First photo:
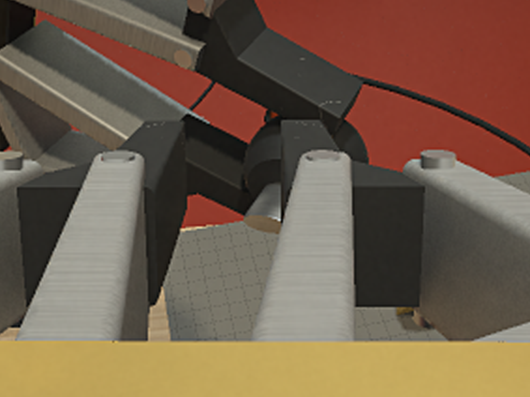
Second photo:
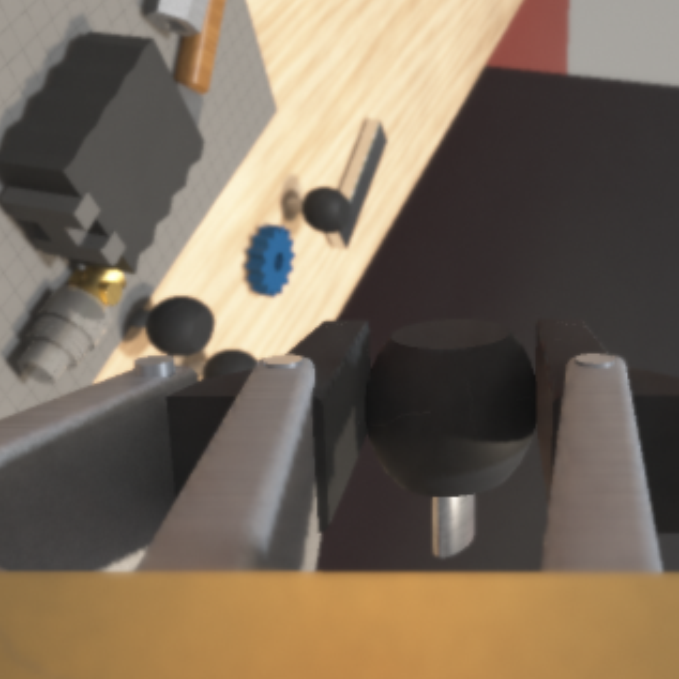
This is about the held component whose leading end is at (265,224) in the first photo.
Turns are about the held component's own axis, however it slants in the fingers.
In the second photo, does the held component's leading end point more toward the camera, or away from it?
away

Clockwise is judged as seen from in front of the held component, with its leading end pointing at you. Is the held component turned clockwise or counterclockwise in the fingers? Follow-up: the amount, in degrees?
24° counterclockwise

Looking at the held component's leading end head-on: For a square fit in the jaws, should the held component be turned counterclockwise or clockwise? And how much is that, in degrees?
24° clockwise

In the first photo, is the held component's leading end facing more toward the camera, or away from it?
toward

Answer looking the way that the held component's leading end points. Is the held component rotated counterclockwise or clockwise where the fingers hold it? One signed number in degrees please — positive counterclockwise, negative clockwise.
-24
